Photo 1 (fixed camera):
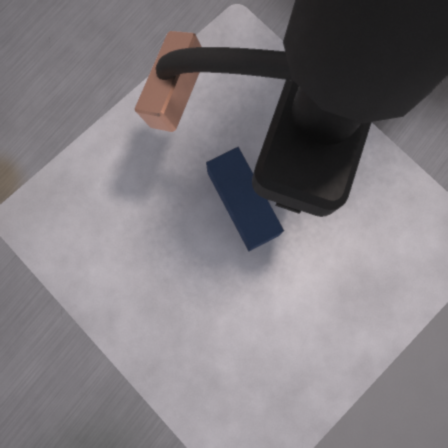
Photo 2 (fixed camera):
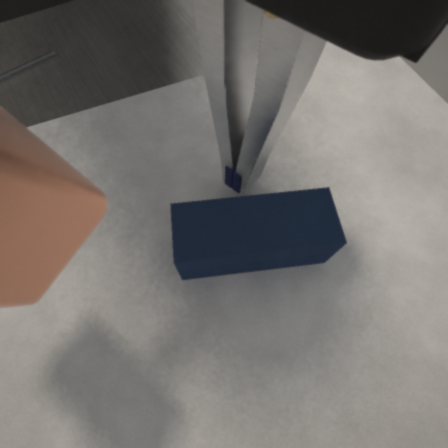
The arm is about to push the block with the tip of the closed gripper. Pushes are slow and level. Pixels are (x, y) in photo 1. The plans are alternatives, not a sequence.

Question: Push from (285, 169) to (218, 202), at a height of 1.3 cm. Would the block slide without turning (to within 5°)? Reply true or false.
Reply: false

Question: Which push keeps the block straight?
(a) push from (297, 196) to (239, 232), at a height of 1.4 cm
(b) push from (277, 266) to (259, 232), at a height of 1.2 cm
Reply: (b)

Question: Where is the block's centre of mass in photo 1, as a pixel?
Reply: (243, 200)

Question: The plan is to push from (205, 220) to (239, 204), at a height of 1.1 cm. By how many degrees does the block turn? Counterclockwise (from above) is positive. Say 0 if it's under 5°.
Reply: 0

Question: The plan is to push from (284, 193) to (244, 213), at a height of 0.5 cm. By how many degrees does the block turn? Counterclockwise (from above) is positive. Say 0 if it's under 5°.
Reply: -38

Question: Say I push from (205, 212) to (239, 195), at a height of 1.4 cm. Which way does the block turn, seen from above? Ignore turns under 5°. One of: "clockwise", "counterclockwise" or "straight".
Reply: clockwise

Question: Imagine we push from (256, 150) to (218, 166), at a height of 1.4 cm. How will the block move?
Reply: It slides, and turns counterclockwise by about 30° (seen from above).

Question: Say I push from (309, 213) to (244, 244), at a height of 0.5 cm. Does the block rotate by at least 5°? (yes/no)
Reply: yes

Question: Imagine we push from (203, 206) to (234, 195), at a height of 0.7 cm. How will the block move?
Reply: It slides, and turns clockwise by about 30° (seen from above).
